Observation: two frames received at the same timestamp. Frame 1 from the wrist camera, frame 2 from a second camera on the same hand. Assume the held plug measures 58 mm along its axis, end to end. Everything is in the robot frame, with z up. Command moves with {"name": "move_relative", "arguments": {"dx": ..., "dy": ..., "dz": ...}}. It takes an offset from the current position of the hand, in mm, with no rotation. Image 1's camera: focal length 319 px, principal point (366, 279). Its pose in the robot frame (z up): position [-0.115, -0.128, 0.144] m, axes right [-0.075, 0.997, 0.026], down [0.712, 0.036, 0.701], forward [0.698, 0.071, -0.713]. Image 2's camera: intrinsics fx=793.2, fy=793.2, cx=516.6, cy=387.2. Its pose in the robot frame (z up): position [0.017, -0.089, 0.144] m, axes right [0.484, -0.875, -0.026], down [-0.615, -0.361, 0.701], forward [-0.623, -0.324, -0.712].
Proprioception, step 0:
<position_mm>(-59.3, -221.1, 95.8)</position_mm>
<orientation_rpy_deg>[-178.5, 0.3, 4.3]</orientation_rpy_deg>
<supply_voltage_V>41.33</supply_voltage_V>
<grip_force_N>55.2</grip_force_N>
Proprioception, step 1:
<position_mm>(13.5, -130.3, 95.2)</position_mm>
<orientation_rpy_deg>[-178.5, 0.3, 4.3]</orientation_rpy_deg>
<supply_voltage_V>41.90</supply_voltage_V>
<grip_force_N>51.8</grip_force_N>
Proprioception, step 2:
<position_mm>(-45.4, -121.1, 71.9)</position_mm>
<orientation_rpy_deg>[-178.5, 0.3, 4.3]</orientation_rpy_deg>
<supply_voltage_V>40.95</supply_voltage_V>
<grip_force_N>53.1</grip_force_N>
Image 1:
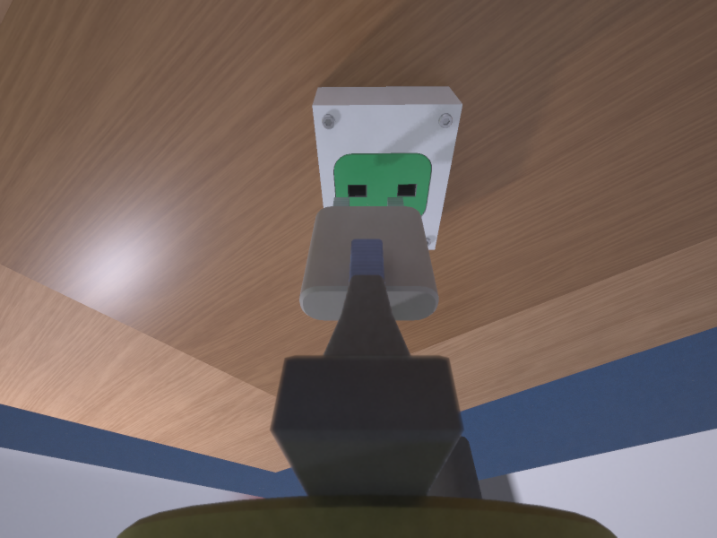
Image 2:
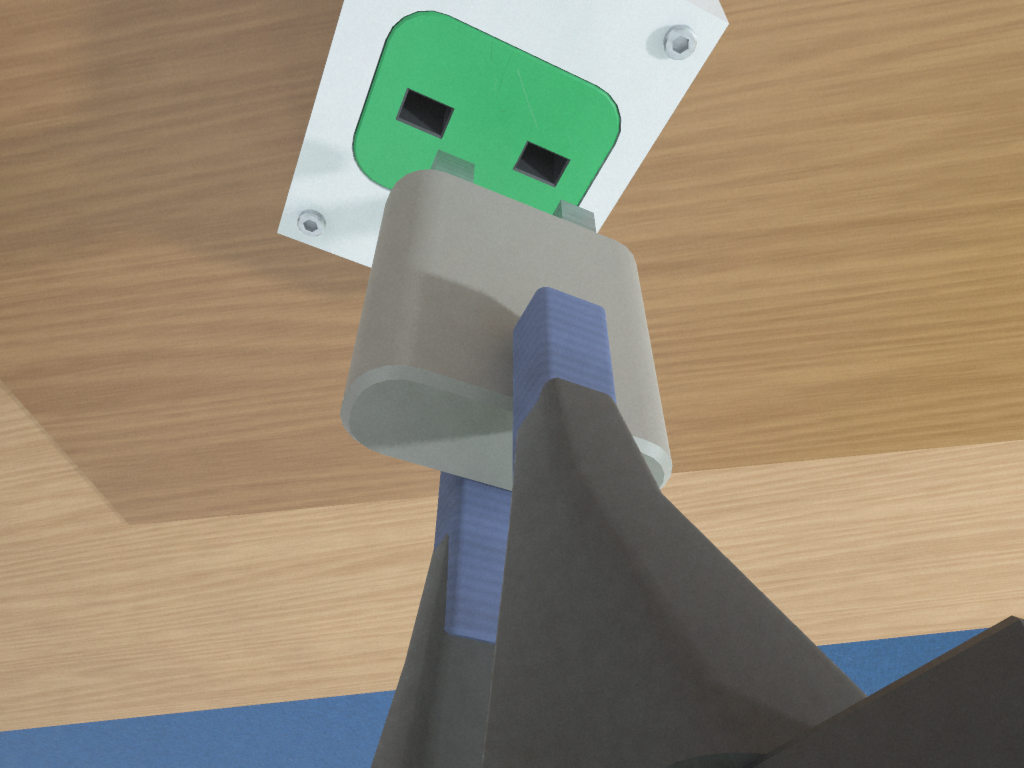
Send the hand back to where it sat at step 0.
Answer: {"name": "move_relative", "arguments": {"dx": -13.9, "dy": -100.0, "dz": 23.9}}
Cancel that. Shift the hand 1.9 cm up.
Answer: {"name": "move_relative", "arguments": {"dx": 0.0, "dy": 0.0, "dz": 19.0}}
